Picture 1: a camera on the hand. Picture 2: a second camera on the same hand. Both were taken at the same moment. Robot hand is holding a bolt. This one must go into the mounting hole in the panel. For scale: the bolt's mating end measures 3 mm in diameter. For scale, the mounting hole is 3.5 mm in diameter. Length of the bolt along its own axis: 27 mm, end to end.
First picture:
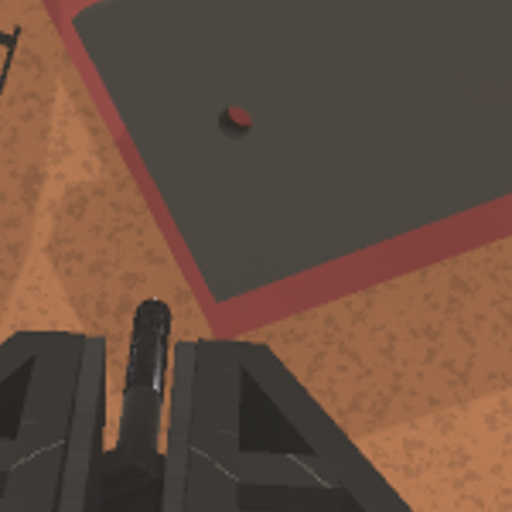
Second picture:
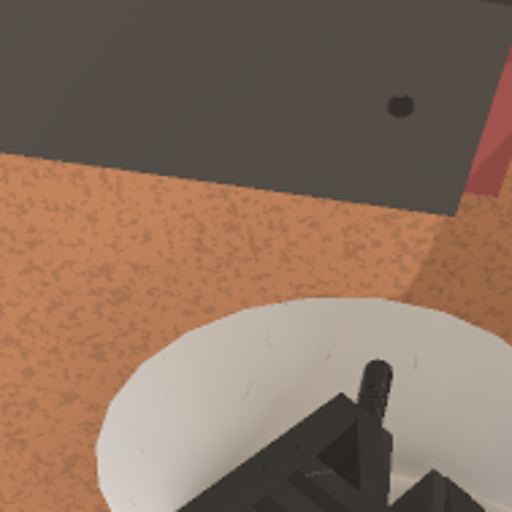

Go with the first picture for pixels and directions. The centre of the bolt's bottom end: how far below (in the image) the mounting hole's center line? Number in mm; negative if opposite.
-1.0
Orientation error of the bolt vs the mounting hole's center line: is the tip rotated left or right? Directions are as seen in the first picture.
Left
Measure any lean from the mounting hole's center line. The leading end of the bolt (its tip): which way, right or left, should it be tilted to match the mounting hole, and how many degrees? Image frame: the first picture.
Right, 13°
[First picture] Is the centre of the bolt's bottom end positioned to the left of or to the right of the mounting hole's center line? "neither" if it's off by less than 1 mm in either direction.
Right
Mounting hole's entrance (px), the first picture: (234, 123)
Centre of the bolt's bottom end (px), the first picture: (153, 314)
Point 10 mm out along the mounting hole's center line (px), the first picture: (209, 159)
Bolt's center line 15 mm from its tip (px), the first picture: (142, 406)
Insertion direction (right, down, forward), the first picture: [0.26, -0.24, 0.93]
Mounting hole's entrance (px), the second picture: (400, 106)
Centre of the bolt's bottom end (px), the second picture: (379, 370)
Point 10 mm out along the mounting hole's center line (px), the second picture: (404, 159)
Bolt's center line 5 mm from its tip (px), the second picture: (371, 403)
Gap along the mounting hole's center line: 45.0 mm
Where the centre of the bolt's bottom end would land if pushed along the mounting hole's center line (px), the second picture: (366, 92)
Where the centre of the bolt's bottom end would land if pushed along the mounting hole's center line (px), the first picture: (279, 117)
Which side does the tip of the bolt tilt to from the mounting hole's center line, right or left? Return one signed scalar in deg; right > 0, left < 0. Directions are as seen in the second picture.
10
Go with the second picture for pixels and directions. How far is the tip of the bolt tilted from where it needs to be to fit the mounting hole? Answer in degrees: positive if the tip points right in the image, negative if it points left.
+10°
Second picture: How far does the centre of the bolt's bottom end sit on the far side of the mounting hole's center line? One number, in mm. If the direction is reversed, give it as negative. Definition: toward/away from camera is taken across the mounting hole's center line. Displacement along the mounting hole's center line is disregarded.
-2.4
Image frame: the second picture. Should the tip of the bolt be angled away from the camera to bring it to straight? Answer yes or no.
no
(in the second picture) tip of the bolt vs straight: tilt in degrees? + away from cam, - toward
+8°
